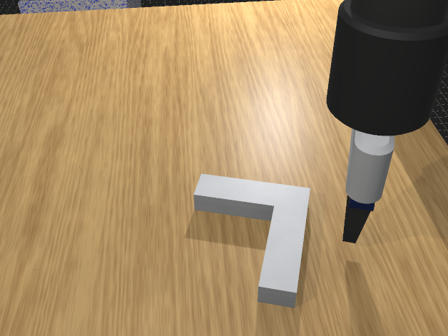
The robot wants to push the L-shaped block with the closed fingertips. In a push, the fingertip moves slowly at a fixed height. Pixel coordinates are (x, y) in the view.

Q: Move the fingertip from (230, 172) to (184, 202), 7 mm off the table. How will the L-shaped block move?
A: It slides, and turns counterclockwise by about 25° (seen from above).
